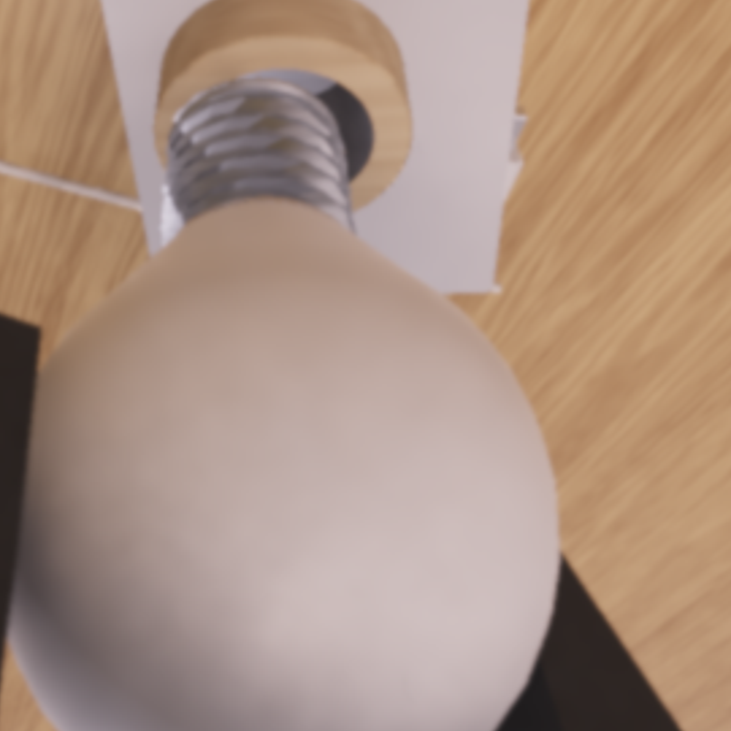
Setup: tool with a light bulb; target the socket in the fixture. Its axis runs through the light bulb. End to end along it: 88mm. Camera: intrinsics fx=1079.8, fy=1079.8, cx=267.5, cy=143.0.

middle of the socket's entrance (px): (283, 141)
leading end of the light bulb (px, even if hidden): (254, 143)
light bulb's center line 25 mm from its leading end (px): (261, 269)
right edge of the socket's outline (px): (374, 140)
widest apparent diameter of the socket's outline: 183 px
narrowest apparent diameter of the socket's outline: 136 px
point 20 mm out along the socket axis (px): (284, 239)
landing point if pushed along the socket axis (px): (254, 132)

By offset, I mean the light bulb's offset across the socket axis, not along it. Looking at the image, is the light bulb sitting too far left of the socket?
Yes

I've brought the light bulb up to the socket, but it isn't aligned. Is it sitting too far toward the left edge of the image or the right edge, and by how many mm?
The left edge, 4.3 mm

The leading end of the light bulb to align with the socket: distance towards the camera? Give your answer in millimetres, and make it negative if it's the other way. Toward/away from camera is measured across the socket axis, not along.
-1.7

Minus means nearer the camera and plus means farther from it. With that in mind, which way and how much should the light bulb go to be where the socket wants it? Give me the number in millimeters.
+1.7 mm

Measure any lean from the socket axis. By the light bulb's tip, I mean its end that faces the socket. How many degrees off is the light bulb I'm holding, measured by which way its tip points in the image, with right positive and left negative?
-3°

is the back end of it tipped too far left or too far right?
right

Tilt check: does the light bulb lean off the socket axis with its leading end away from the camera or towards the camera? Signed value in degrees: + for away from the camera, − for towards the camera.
1

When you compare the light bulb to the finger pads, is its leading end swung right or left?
left
